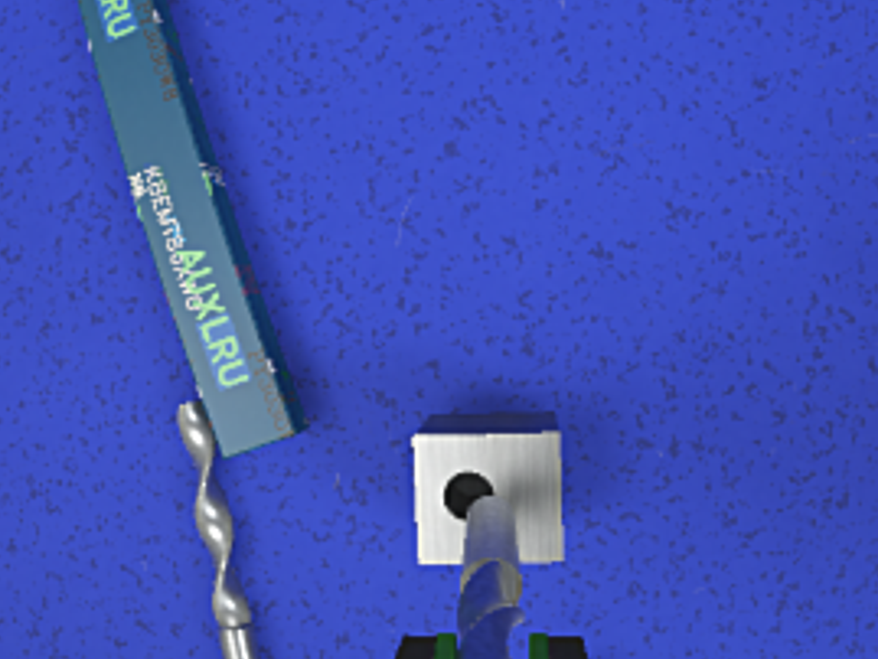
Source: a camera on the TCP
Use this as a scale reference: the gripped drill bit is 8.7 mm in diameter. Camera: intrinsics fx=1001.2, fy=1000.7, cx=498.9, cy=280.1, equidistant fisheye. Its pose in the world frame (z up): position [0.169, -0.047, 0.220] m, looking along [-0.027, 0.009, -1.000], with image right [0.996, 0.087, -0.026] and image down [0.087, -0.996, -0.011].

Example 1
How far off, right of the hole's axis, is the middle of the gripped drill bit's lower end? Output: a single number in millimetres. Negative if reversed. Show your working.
Leading end at (490, 518), hole at (468, 496)
Gap along the axis ≈ 11.1 mm
Pushed straight in, it lands at (492, 505)
Its miss has a component of 24.1 px right
Scale that way ≈ 5.28 px/mm
Offset = 24.1 / 5.28 = 4.6 mm
So: +4.6

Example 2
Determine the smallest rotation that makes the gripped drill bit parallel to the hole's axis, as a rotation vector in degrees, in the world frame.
[0, -2, 0]

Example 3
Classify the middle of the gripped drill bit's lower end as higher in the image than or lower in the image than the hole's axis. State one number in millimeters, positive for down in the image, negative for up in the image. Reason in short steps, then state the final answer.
Leading end at (490, 518), hole at (468, 496)
Gap along the axis ≈ 11.1 mm
Pushed straight in, it lands at (492, 505)
Its miss has a component of 8.4 px down in the image
Scale that way ≈ 5.12 px/mm
Offset = 8.4 / 5.12 = 1.6 mm
So: +1.6

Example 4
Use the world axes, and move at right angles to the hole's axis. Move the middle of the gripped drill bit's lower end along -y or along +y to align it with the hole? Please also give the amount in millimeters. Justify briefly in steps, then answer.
Move right ≈ -4.6 mm, along [1.00, 0.09, 0.00]
Move down in the image ≈ -1.6 mm, along [0.09, -1.00, 0.00]
y: -4.6 × 0.09 + -1.6 × -1.0 = 1.2 mm
So: 1.2 mm +y

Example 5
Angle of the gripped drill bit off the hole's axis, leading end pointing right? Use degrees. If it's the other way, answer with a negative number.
-2

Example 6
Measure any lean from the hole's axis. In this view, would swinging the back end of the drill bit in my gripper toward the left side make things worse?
No

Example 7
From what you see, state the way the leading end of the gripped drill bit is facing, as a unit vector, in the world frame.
[-0.04, 0.00, -1.00]

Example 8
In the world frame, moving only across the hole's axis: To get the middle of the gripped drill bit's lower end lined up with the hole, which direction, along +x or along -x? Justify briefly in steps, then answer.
Move right ≈ -4.6 mm, along [1.00, 0.09, 0.00]
Move down in the image ≈ -1.6 mm, along [0.09, -1.00, 0.00]
x: -4.6 × 1.0 + -1.6 × 0.09 = -4.7 mm
So: -x
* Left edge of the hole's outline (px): (442, 496)
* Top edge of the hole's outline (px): (468, 471)
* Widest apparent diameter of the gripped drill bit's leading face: 39 px
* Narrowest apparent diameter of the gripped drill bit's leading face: 37 px
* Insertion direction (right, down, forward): [0.03, 0.01, 1.00]
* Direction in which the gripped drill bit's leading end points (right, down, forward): [-0.01, 0.00, 1.00]
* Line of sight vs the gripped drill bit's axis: 13 deg
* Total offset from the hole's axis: 4.9 mm
